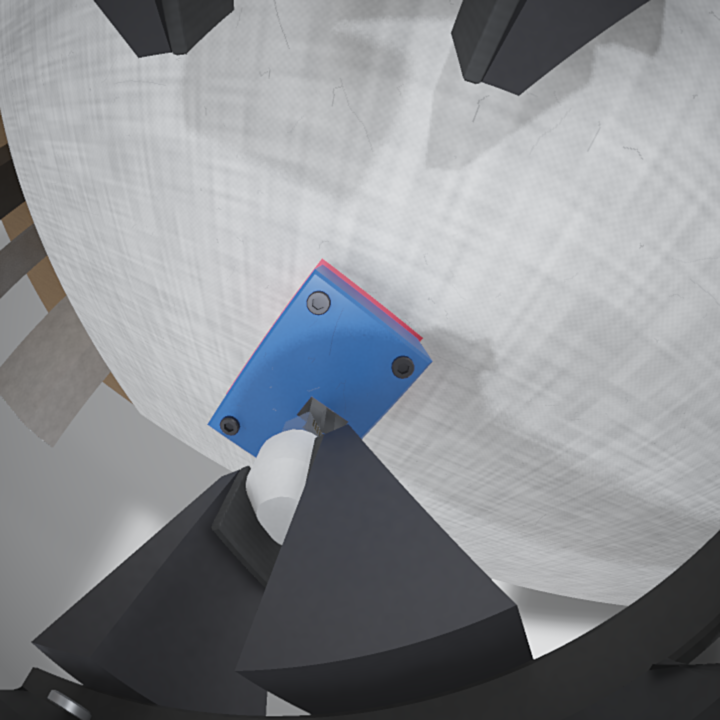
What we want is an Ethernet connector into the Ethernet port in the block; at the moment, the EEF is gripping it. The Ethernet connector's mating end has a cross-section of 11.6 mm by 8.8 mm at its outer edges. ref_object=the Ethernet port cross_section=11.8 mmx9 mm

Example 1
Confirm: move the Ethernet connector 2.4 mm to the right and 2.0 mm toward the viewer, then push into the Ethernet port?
No. Tilt the Ethernet connector's rear end 5° away from the viewer, pivoting on its tip. Turn it 26° anticlockwise, as seen from its rear end. Then make that move, and guide it straight in.
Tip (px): [309, 436]
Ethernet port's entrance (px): [322, 418]
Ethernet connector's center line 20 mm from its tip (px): [298, 482]
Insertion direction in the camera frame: [-0.02, -0.32, 0.95]
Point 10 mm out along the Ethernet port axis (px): [319, 438]
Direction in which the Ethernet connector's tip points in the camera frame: [-0.02, -0.24, 0.97]
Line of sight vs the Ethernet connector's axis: 28°
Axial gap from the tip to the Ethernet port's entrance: 6.4 mm
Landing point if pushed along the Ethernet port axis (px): [312, 423]
